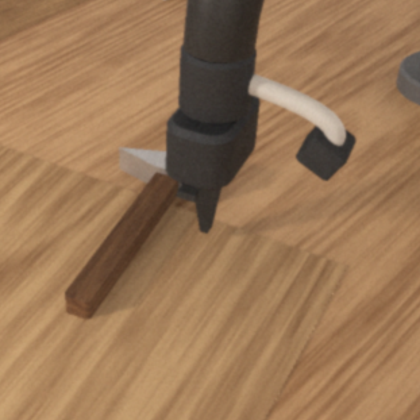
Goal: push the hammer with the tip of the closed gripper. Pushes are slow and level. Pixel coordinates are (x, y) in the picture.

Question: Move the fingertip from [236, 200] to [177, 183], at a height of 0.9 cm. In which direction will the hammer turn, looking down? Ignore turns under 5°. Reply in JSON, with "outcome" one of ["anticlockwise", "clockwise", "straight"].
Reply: {"outcome": "straight"}
